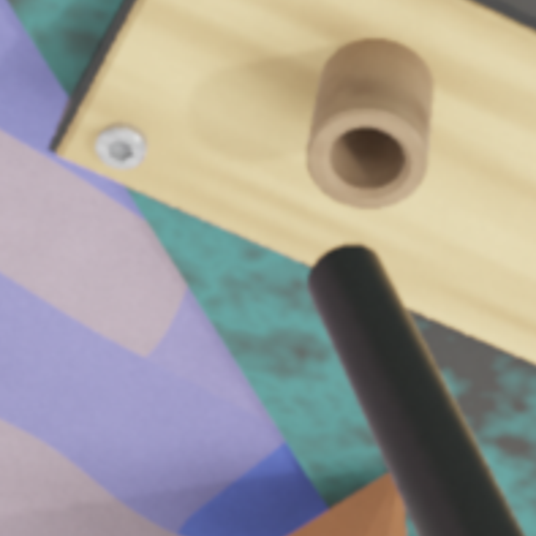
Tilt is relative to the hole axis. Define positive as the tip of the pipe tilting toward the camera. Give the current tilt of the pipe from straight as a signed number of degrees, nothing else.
-6
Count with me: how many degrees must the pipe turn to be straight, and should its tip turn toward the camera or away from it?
6 degrees, toward the camera.
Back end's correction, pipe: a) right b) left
b
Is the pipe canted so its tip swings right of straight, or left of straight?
Left
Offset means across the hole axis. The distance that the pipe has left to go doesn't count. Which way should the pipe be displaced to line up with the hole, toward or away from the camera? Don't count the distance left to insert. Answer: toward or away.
away
